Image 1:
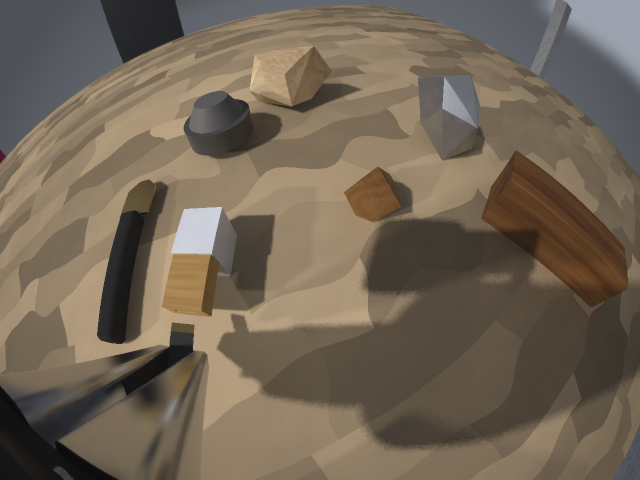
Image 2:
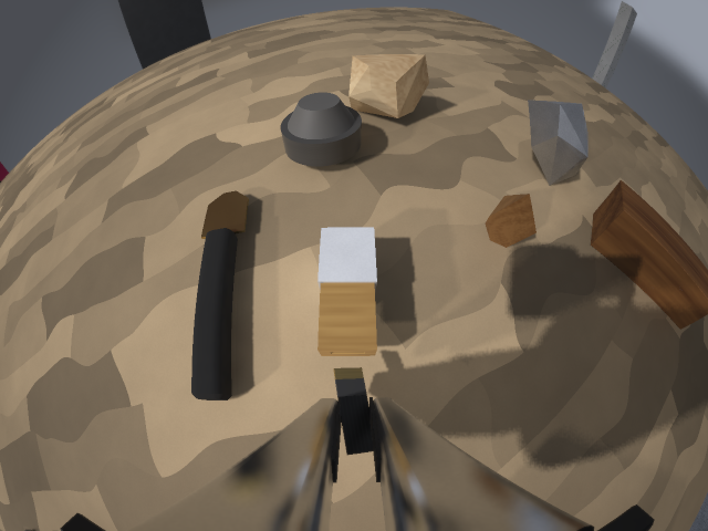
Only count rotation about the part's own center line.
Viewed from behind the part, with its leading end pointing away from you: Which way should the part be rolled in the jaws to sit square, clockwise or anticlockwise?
Anticlockwise
